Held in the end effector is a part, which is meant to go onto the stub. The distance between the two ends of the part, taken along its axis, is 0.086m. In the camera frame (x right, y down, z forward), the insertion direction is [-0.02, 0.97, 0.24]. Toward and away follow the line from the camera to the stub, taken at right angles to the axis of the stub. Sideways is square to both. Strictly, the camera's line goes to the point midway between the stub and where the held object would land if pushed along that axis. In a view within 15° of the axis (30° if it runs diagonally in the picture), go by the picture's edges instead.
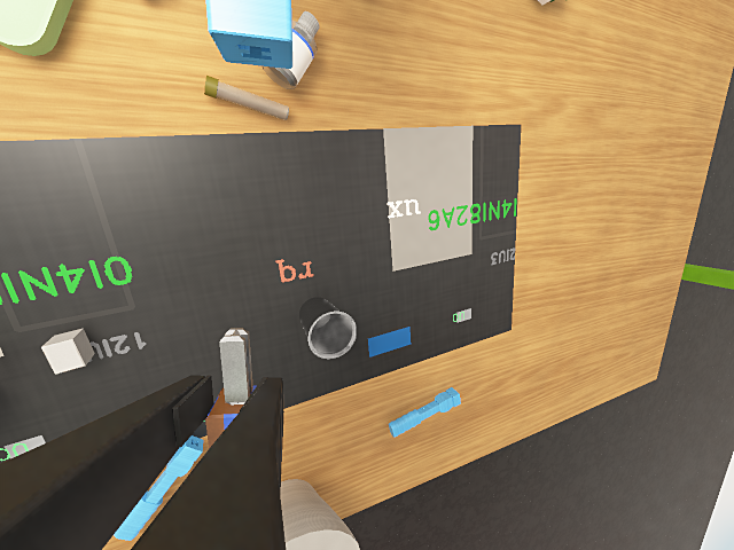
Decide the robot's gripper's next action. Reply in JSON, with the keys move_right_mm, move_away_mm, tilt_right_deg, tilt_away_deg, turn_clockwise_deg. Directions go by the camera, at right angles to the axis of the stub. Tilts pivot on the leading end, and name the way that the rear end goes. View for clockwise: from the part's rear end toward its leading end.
{"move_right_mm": -8.5, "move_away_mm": 4.3, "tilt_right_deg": 0, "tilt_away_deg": 0, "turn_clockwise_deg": 5}
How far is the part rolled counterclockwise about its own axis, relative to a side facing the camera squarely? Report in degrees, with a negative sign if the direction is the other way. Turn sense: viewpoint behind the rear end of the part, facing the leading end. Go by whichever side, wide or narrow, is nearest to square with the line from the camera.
-5
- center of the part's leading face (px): [255, 52]
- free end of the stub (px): [234, 332]
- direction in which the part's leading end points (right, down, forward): [-0.03, 0.97, 0.24]
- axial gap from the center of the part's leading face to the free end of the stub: 62 mm
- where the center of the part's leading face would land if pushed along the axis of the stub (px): [270, 334]
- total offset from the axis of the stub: 10 mm
